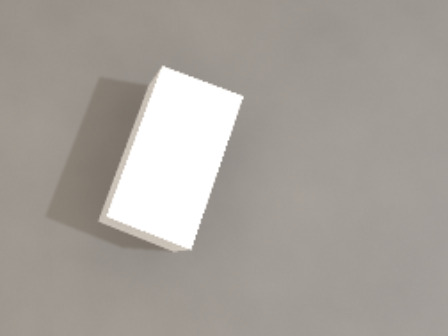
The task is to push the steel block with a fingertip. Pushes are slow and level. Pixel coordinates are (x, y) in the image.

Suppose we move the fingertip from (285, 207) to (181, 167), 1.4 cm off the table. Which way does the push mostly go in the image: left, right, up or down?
left

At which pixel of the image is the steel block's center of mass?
(168, 161)

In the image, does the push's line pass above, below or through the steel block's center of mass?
Through it

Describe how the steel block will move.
It slides along with almost no turn.
